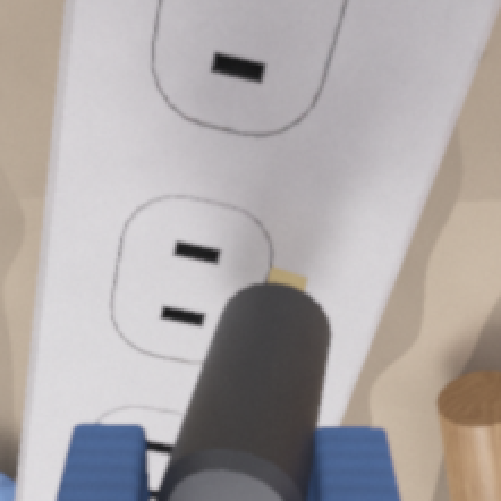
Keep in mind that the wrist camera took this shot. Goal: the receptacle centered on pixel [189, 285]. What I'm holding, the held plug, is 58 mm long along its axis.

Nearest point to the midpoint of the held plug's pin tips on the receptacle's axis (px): [189, 292]
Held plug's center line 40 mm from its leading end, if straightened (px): [289, 458]
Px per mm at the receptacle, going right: 5.8
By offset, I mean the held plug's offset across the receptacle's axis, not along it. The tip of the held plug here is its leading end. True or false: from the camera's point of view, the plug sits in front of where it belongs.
False
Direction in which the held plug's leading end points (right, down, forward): [0.17, -0.59, 0.79]
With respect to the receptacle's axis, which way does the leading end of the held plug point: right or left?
Right
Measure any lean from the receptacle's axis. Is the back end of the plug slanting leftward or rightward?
It slants leftward.
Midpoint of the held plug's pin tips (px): [278, 305]
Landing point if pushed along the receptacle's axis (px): [277, 298]
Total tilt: 9°
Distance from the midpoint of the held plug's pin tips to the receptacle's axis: 15 mm
